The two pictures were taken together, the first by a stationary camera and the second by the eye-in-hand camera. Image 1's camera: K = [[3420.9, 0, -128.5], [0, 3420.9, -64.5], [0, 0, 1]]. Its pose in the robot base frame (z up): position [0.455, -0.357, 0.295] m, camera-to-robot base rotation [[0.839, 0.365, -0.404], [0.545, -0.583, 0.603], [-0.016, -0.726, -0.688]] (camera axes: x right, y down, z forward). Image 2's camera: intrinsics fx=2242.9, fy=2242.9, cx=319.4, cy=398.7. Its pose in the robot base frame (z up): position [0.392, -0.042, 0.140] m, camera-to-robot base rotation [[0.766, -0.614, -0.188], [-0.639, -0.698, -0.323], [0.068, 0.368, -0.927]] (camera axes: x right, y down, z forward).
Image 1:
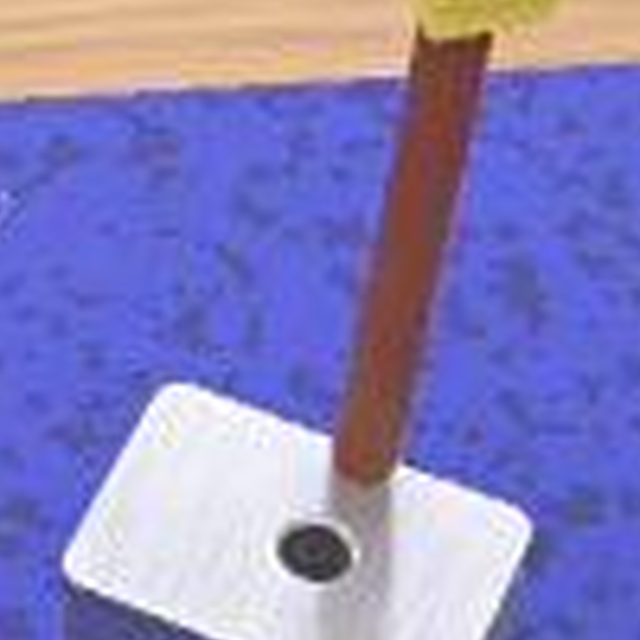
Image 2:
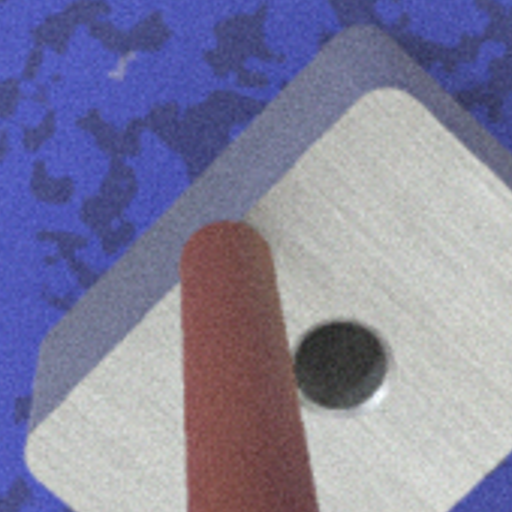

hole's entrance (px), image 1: (315, 548)
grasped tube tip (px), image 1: (362, 458)
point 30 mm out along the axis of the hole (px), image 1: (334, 398)
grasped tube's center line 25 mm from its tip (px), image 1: (390, 330)
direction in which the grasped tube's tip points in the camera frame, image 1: [-0.04, 0.74, 0.67]
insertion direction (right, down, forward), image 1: [0.02, 0.73, 0.69]
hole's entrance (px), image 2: (340, 368)
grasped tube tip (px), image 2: (226, 266)
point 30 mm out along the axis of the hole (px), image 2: (368, 497)
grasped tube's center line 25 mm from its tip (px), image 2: (234, 343)
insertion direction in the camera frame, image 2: [-0.07, -0.37, 0.93]
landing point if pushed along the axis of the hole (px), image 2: (226, 263)
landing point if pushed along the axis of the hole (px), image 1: (361, 463)
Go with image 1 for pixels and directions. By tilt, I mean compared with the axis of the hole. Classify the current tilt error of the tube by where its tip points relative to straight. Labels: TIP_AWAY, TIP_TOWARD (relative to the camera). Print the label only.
TIP_TOWARD
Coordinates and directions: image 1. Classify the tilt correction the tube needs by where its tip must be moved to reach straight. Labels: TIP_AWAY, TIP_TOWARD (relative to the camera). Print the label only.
TIP_AWAY
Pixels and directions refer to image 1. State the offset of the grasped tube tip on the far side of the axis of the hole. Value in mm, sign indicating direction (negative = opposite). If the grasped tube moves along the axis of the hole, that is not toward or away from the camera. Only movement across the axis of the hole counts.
15
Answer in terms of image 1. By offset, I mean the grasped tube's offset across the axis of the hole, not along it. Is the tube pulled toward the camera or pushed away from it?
pushed
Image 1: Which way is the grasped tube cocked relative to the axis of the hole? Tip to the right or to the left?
left
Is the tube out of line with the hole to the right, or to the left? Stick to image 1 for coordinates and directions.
right
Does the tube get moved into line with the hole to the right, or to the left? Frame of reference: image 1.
left
